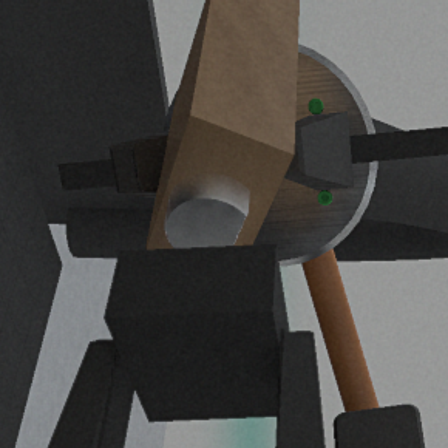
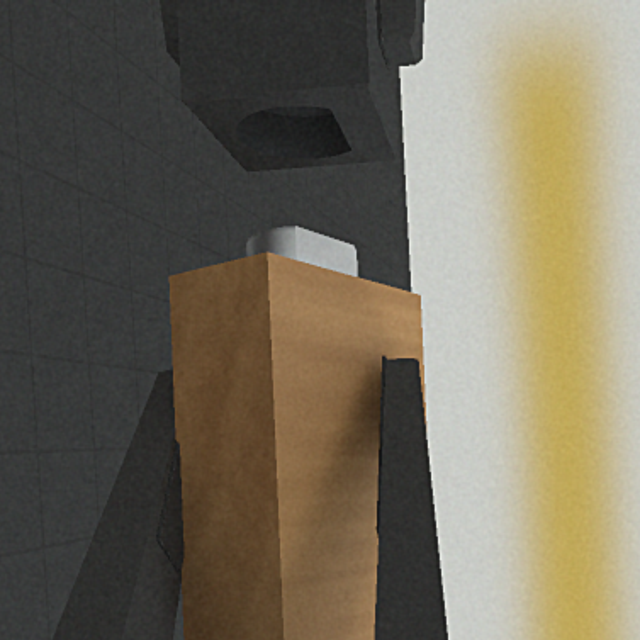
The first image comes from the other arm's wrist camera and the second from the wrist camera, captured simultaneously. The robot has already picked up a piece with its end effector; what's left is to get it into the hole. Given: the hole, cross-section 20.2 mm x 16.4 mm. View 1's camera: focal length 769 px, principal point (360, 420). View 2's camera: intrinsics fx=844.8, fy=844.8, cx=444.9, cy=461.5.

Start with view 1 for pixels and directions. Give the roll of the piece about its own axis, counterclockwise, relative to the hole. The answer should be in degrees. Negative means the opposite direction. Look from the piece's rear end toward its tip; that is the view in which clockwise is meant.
27
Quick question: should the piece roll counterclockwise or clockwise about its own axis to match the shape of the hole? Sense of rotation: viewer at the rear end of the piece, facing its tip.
Clockwise
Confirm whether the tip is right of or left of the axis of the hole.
Left
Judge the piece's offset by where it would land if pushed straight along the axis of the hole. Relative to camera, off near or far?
Near
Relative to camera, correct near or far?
Far
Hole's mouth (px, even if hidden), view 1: (214, 304)
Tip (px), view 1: (210, 234)
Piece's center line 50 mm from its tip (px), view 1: (229, 90)
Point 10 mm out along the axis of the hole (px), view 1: (218, 266)
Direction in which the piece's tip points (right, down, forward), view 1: [0.03, 0.81, -0.59]
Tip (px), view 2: (302, 241)
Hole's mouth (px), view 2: (302, 134)
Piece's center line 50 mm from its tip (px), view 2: (316, 555)
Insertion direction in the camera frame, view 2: [-0.05, -1.00, 0.02]
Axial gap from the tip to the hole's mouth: 15.9 mm
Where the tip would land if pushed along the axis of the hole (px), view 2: (298, 142)
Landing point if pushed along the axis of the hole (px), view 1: (203, 292)
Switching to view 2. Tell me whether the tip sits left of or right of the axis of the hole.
Left
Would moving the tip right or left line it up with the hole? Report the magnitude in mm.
Right, 0.7 mm
